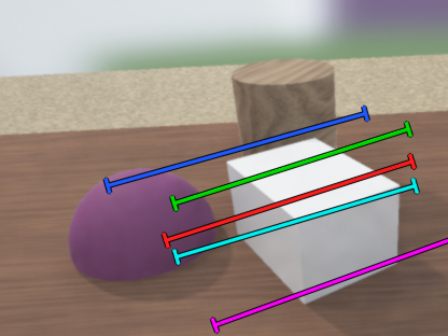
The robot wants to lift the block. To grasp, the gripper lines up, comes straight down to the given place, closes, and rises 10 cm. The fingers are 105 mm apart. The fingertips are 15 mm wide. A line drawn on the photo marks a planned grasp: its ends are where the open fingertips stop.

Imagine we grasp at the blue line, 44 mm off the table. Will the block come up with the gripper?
No.
